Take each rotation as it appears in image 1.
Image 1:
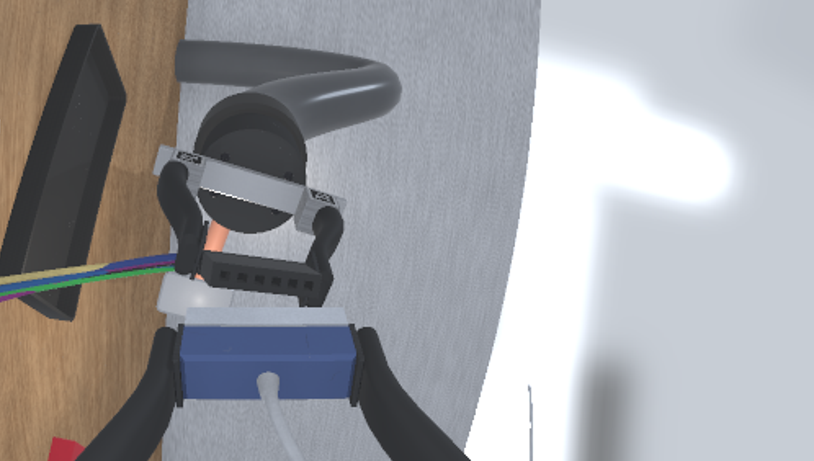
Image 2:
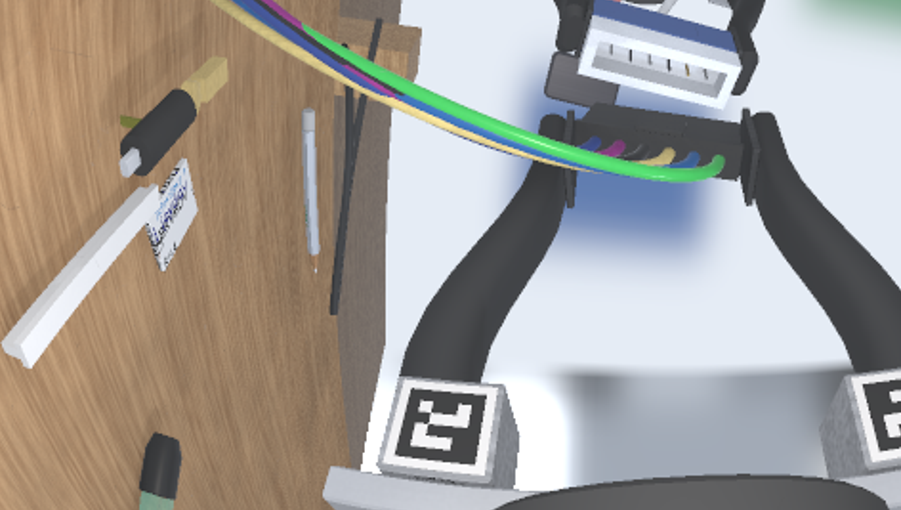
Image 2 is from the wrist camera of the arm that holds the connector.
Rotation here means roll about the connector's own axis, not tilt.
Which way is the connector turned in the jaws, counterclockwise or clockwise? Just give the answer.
counterclockwise

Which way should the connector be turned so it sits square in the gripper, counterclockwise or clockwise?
clockwise

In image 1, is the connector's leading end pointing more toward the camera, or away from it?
toward

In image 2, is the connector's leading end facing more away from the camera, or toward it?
away
